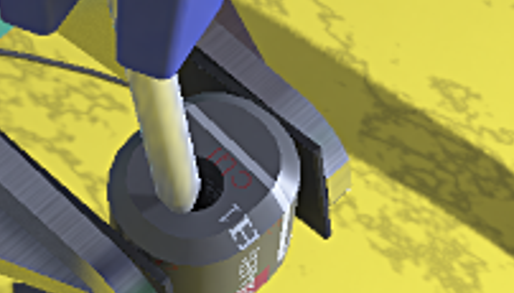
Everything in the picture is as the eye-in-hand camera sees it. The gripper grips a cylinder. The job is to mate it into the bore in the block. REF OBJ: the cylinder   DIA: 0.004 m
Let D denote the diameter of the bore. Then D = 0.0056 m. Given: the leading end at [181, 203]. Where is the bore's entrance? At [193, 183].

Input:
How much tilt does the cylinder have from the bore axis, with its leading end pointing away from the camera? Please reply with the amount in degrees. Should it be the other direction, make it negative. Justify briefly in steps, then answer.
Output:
Leading end at [181, 203]
10 mm back along its center line: [164, 129]
If it were straight, that would be at [181, 153]
The difference has a component of 26.6 px away from the camera
At about 10.55 px/mm, that's 26.6 / 10.55 = 2.5 mm
Its rear end leans asin(2.5 / 10) = 14° that way, so its leading end points towards the camera
So: -14
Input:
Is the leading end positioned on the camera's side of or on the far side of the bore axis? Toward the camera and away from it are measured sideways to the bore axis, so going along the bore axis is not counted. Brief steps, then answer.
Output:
Leading end at [181, 203], bore at [193, 183]
Gap along the axis ≈ 0.5 mm
Pushed straight in, it lands at [181, 205]
Its miss has a component of 22.5 px towards the camera
Scale that way ≈ 9.99 px/mm
Offset = 22.5 / 9.99 = 2.3 mm
So: camera's side
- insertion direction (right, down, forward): [0.04, 0.38, 0.92]
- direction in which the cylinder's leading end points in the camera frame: [0.19, 0.60, 0.78]
